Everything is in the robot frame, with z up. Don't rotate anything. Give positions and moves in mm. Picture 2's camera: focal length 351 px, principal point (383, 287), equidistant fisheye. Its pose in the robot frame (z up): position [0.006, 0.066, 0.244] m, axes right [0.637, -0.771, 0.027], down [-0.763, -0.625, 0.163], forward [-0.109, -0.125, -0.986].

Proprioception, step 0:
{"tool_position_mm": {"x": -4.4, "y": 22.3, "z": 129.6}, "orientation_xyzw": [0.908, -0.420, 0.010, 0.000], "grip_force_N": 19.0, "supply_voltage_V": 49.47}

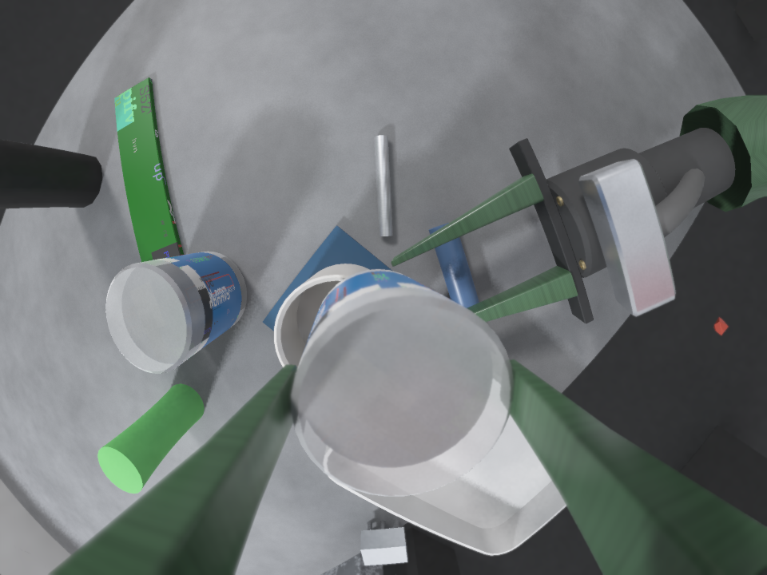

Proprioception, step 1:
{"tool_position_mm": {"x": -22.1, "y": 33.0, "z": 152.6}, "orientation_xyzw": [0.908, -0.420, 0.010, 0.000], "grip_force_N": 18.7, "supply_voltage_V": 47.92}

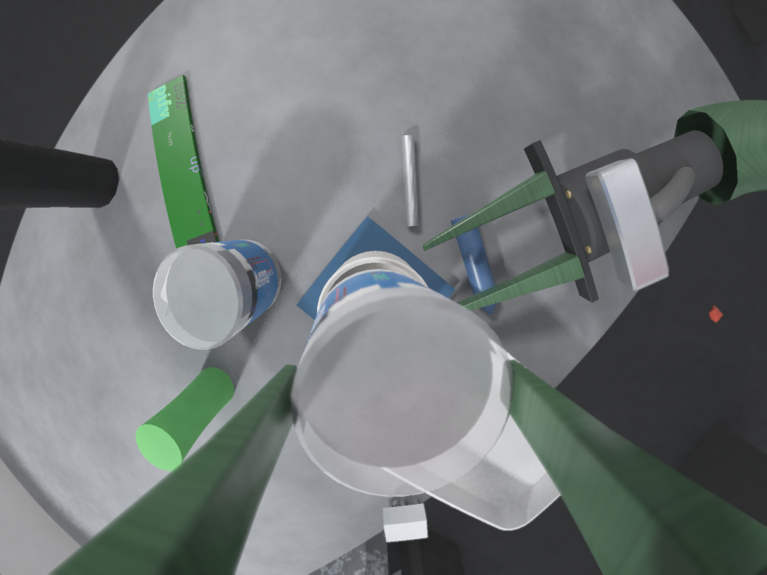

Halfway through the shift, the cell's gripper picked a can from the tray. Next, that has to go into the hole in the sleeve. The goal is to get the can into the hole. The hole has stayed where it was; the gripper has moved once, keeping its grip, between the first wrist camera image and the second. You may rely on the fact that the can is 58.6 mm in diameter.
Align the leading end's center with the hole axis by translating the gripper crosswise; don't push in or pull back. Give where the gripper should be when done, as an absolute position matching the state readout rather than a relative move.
{"x": -23.3, "y": 32.5, "z": 152.6}
